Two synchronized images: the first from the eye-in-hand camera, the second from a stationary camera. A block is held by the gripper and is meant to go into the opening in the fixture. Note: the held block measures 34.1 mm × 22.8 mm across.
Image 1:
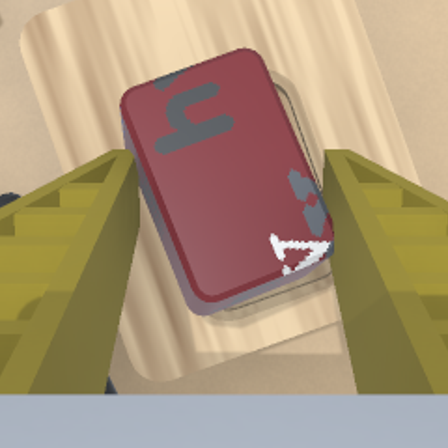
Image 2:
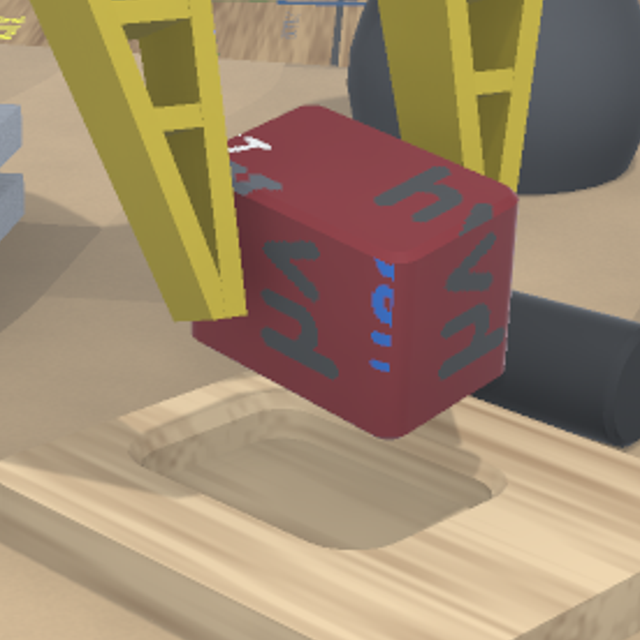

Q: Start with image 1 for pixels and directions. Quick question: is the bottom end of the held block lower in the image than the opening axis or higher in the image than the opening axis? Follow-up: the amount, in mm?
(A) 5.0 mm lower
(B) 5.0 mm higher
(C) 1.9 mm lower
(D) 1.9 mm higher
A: C
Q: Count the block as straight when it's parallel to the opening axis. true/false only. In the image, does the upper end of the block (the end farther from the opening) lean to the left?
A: false
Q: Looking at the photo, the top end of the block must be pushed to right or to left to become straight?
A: left
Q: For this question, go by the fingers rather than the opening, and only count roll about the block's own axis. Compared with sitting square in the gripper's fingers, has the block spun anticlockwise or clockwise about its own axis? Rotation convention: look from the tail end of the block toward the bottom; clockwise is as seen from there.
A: anticlockwise
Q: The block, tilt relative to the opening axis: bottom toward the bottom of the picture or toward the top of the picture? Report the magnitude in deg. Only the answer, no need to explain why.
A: down, 11°
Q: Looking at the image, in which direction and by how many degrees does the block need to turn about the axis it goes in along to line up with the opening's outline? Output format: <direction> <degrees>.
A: clockwise 2
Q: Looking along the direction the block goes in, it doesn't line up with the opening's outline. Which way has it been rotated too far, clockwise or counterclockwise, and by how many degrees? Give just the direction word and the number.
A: counterclockwise 2
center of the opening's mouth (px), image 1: (245, 195)
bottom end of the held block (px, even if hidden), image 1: (218, 204)
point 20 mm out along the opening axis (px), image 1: (247, 192)
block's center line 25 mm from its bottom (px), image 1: (229, 170)
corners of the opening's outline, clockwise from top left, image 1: (139, 120), (280, 70), (351, 269), (210, 320)
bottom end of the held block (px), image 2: (345, 354)
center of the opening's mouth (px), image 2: (314, 464)
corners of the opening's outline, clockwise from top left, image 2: (123, 449), (282, 390), (511, 480), (352, 552)
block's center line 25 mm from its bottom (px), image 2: (352, 174)
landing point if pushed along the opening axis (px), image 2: (343, 452)
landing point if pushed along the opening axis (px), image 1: (218, 205)
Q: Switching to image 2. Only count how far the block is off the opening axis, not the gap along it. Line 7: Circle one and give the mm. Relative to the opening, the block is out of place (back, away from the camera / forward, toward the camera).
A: Back, away from the camera, 3.9 mm
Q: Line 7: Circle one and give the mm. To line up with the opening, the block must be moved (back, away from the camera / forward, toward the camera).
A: Forward, toward the camera, 3.9 mm
